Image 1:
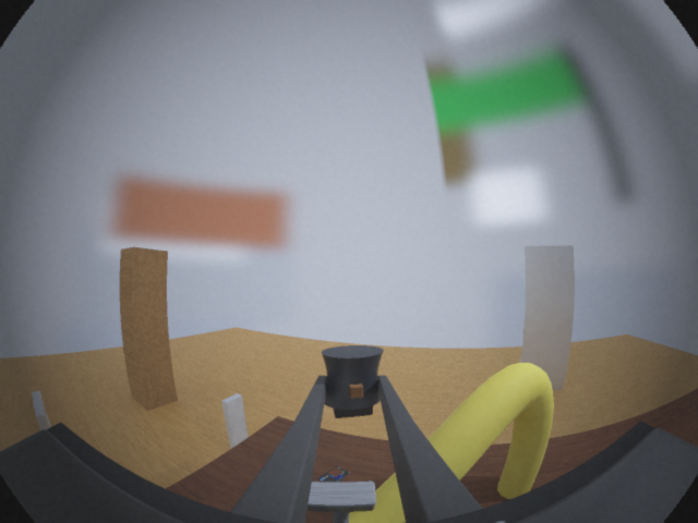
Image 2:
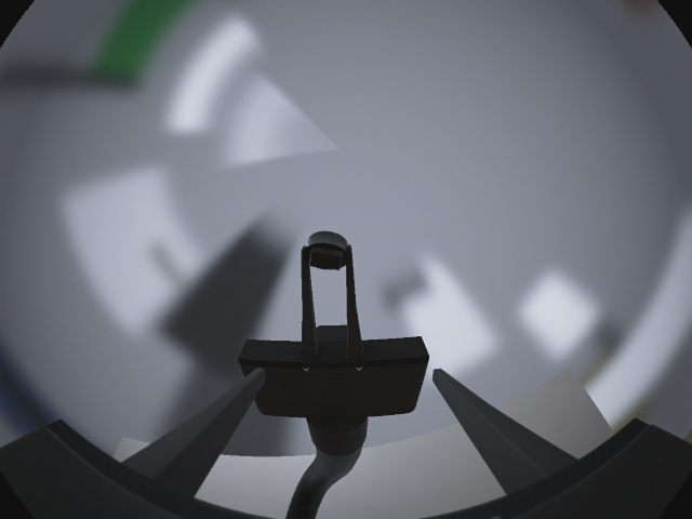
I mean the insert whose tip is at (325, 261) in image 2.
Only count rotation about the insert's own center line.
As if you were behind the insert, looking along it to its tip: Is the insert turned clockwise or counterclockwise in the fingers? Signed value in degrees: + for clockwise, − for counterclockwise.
-10
